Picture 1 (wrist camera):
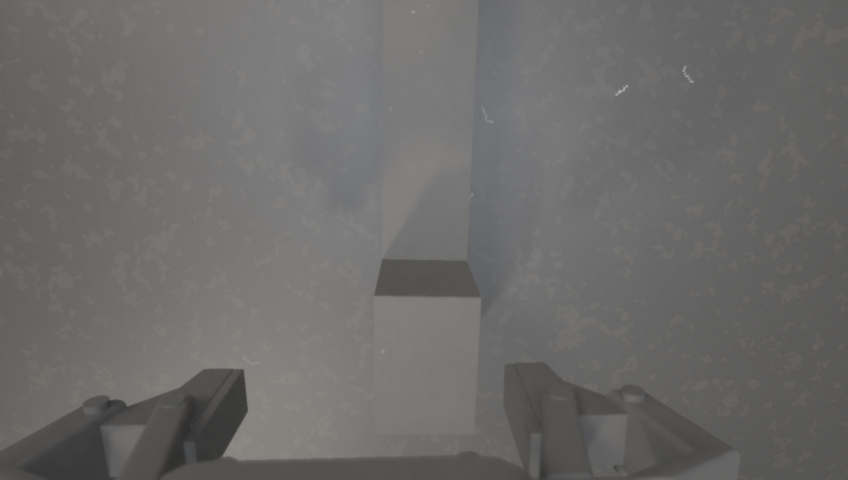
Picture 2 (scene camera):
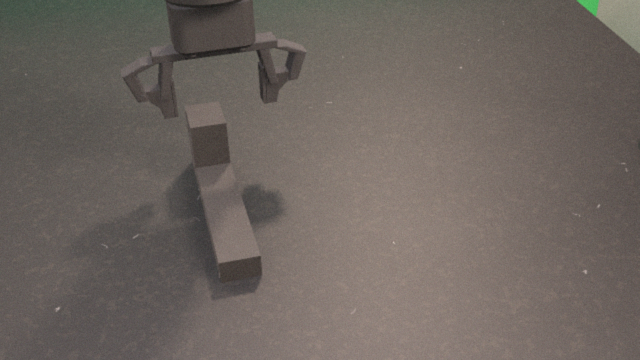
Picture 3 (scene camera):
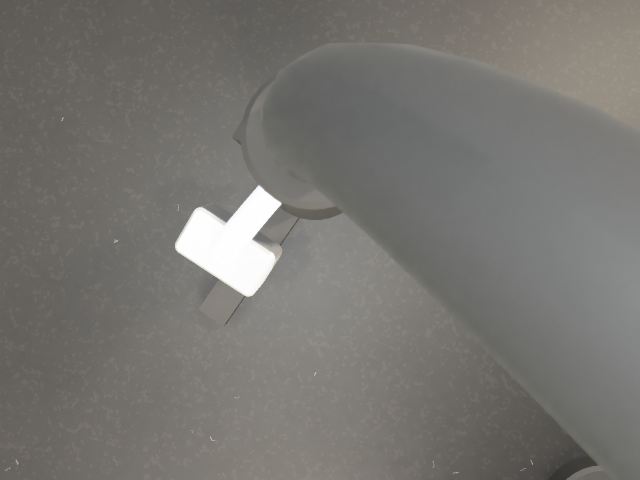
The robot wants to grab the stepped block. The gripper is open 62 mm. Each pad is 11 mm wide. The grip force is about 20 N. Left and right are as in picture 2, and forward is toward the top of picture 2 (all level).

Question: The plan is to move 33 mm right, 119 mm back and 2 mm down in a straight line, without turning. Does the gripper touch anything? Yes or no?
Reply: No
